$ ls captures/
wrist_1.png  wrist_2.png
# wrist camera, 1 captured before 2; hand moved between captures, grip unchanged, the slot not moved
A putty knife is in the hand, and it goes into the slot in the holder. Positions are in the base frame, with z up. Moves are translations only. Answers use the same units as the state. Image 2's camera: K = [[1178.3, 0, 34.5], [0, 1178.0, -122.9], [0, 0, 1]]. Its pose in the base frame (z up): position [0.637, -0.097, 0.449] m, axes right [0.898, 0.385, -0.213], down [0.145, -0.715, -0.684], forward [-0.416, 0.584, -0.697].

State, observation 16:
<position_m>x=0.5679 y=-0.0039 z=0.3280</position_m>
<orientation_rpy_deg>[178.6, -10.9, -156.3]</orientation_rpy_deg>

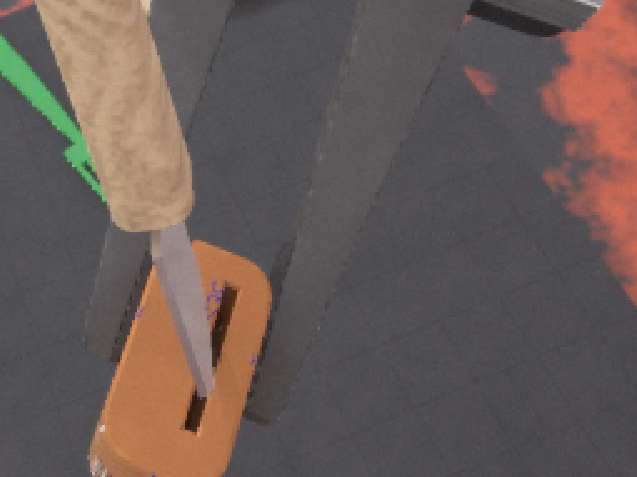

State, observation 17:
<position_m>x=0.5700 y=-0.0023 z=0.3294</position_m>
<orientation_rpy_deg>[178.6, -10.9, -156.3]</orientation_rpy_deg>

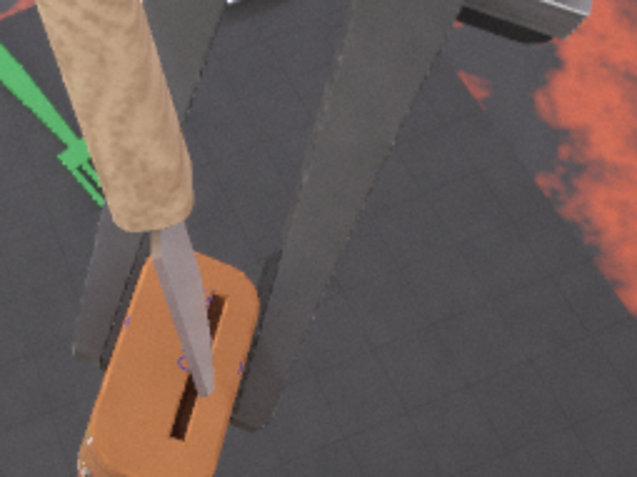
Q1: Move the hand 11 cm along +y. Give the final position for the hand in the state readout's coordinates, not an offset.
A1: x=0.5700 y=0.1077 z=0.3294

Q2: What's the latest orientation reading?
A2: [178.6, -10.9, -156.3]
